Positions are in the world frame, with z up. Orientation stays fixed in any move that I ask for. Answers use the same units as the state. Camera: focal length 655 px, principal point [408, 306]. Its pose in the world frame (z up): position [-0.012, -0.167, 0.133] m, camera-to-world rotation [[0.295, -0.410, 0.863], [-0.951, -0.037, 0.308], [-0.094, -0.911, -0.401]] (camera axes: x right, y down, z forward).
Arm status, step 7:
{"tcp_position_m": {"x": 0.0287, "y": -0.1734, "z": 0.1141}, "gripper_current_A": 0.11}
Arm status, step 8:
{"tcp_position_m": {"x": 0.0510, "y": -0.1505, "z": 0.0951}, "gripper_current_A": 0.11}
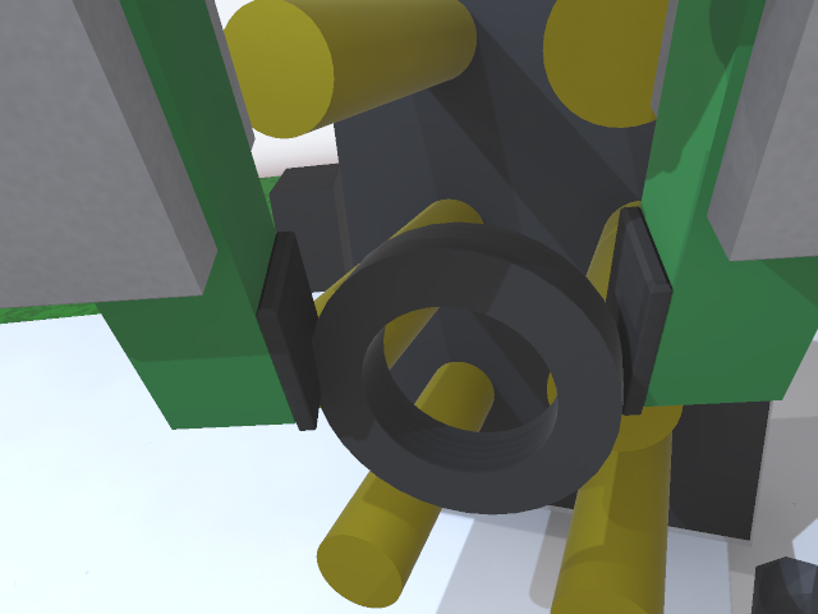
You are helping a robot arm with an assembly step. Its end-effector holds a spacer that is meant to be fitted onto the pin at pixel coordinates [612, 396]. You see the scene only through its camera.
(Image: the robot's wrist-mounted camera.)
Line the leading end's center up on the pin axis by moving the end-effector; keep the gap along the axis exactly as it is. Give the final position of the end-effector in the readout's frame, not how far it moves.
{"x": 0.0499, "y": -0.1654, "z": 0.0857}
